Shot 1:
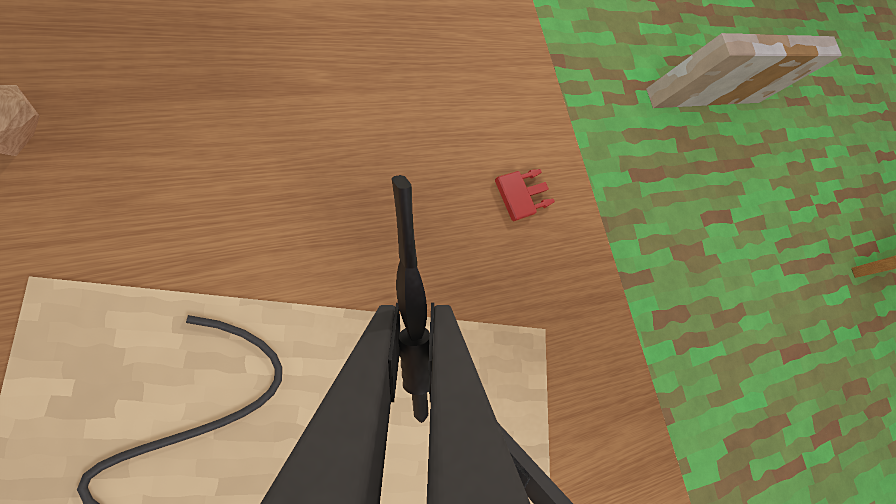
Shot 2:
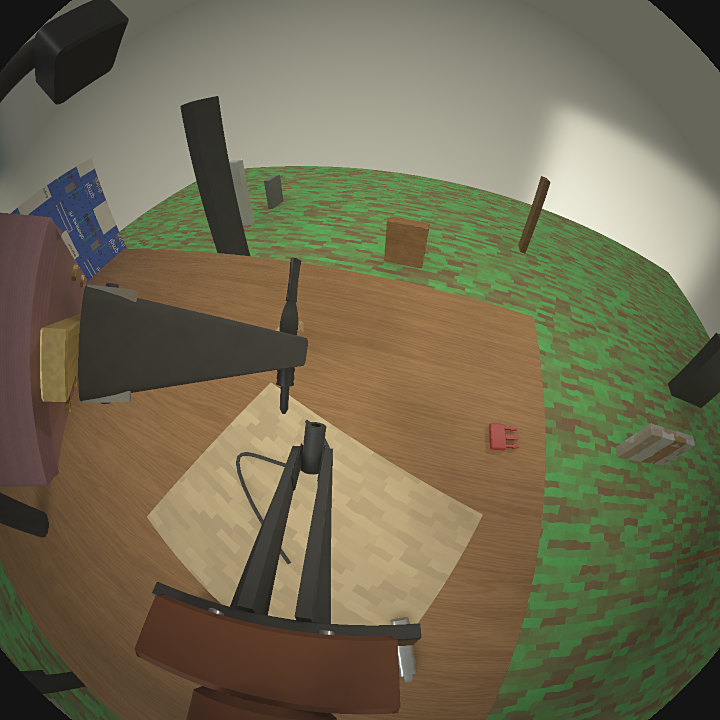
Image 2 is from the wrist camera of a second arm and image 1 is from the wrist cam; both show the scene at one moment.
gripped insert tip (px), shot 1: x=421, y=420
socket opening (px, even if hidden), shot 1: x=469, y=403
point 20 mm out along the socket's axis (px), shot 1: x=470, y=355
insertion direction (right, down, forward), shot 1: [0.00, 0.88, 0.48]
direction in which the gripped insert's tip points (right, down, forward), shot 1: [0.04, 0.85, 0.53]
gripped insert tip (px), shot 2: x=283, y=413
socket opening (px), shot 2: x=316, y=425
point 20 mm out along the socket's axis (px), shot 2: x=320, y=388
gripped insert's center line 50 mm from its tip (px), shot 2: x=289, y=319
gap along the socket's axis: 2.6 mm
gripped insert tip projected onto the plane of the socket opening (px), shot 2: x=283, y=418
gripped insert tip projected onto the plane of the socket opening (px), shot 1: x=421, y=426
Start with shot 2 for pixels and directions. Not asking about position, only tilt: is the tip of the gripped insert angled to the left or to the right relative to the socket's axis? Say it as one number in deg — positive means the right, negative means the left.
4
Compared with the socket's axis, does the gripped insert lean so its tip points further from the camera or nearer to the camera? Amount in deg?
0 deg
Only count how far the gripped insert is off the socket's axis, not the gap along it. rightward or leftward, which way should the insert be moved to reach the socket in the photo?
rightward
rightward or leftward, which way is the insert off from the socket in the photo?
leftward
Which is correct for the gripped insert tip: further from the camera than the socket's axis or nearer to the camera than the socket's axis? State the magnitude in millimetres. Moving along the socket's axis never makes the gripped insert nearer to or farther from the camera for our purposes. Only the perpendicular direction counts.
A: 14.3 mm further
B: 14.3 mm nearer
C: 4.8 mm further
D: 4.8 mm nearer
C
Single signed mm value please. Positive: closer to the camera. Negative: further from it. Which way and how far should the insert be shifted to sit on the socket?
4.8
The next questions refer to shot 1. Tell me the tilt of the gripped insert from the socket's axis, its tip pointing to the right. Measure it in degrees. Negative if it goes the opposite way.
2
